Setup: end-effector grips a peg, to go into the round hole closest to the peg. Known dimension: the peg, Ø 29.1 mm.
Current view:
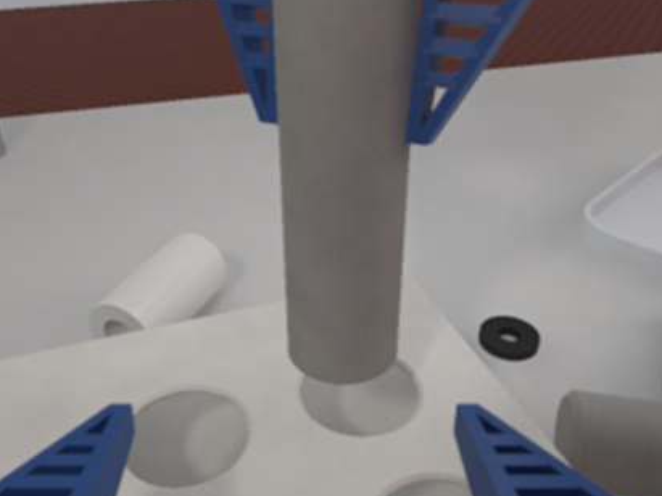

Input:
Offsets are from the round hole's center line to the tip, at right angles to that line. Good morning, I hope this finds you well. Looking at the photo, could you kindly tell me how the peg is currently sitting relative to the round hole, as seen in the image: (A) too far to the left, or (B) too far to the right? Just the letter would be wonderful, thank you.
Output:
A
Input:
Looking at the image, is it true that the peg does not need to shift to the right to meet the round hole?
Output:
No
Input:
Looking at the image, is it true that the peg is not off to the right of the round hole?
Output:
Yes
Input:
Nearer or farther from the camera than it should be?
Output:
nearer
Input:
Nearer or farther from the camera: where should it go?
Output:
farther
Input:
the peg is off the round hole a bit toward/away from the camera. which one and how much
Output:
toward, 6 mm
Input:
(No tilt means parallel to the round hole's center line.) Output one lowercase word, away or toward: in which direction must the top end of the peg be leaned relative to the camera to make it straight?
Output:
toward
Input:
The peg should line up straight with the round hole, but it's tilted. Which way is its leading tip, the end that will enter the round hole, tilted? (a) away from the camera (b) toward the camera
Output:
b
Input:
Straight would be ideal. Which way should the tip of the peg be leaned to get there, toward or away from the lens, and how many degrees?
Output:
Away from the lens, 3°
